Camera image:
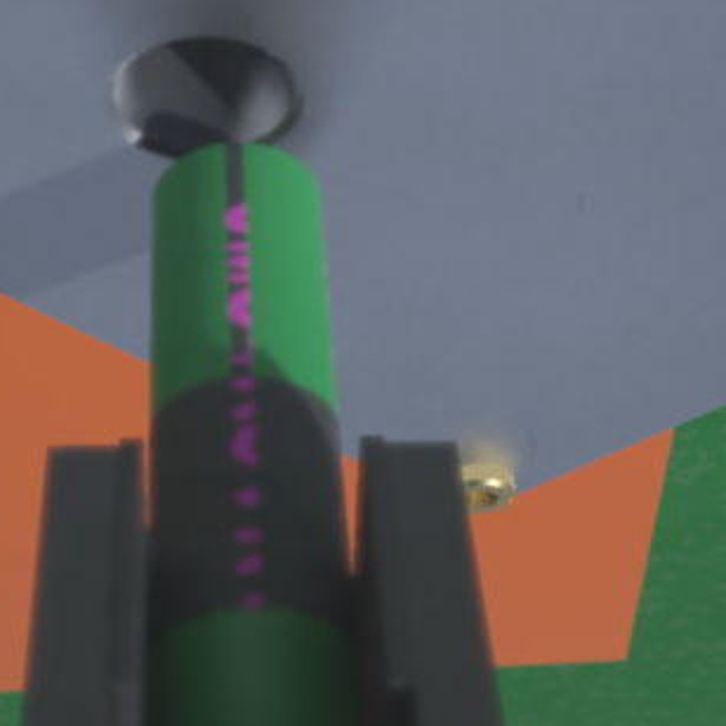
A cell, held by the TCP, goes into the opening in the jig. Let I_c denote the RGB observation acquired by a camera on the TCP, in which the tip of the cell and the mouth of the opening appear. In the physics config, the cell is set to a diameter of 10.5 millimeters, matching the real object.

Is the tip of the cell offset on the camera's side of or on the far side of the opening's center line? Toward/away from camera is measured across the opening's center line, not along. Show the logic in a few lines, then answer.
Tip at [235, 196], opening at [204, 102]
Gap along the axis ≈ 2.8 mm
Pushed straight in, it lands at [234, 161]
Its miss has a component of 59.6 px away from the camera
Scale that way ≈ 9.86 px/mm
Offset = 59.6 / 9.86 = 6.0 mm
Answer: far side
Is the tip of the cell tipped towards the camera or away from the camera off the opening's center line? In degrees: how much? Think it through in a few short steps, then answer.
If it were straight, the cell would be seen about 54° from end-on
It's seen about 48° from end-on
Its back end leans 54 - 48 = 6° towards the camera, so its tip points away from the camera
Answer: away, 6°
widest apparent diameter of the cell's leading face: 160 px
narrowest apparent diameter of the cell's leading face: 108 px
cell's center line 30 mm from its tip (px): [251, 643]
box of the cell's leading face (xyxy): [155, 140, 315, 249]
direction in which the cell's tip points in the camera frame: [-0.02, -0.67, 0.74]
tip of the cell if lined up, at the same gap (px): [204, 138]
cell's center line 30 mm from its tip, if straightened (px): [248, 673]
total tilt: 7°
